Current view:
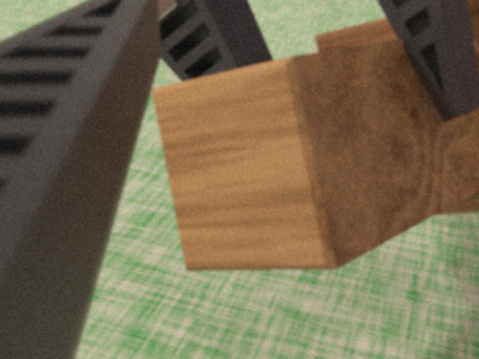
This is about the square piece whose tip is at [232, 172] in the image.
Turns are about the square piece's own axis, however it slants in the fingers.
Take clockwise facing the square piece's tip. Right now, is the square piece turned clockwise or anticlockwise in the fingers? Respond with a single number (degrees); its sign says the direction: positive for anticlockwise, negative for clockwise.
-17

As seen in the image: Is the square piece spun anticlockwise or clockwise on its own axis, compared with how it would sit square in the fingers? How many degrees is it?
clockwise, 17°

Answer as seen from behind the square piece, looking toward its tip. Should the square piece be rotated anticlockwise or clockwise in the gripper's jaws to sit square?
clockwise
